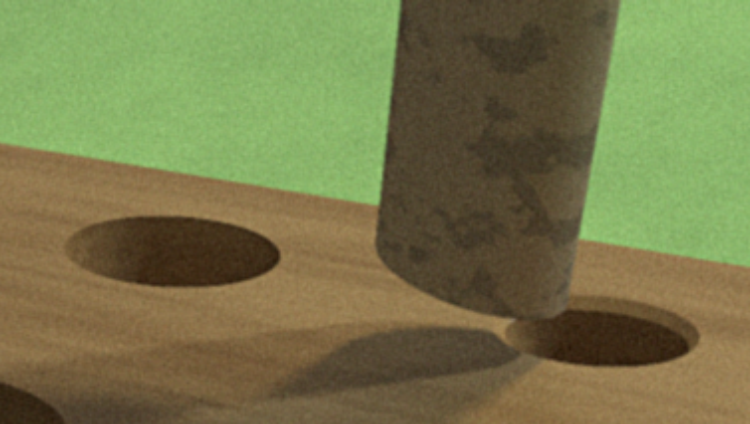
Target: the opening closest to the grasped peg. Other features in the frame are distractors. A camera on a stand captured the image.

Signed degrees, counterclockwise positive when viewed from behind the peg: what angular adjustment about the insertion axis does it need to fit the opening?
-8.9
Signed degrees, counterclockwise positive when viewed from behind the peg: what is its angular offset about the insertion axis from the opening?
+8.9
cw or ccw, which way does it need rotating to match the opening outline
cw
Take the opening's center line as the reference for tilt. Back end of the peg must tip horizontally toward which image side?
Left
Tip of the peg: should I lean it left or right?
Right.
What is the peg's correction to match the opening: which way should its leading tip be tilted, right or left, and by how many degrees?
Right, 13.6 degrees
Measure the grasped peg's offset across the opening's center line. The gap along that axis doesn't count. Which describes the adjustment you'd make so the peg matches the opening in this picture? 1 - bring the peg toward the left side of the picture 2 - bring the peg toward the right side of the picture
2
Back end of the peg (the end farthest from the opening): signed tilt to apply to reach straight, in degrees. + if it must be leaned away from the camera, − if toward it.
14.1°
